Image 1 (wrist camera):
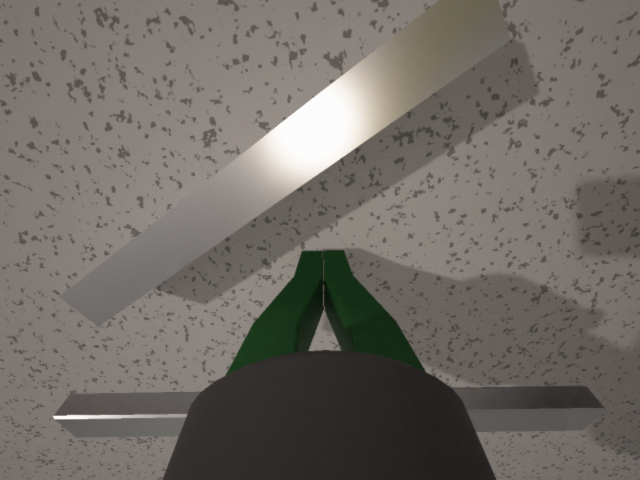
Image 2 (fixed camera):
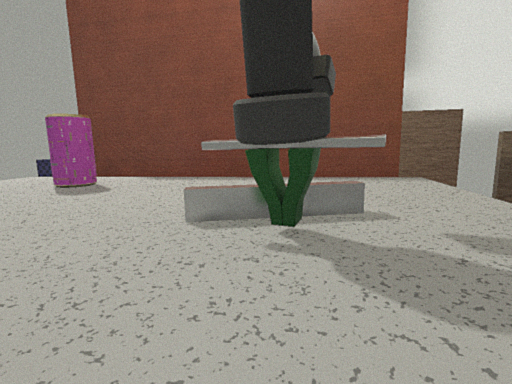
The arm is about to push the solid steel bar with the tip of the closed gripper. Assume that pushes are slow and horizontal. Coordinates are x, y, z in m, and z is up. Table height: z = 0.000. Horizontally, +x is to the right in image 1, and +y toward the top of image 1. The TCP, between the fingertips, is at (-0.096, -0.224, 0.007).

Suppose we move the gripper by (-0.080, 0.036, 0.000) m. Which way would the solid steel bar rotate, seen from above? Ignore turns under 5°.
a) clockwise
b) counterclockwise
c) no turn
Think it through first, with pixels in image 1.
The push goes from (323, 268) to (115, 186).
In image 1, it goes mostly left.
The center of mass is at (251, 183). Projected to the push's height, it's at (255, 178).
The push's line passes below the center of mass.
Pushing left, below the center of mass, turns it clockwise.
Answer: a
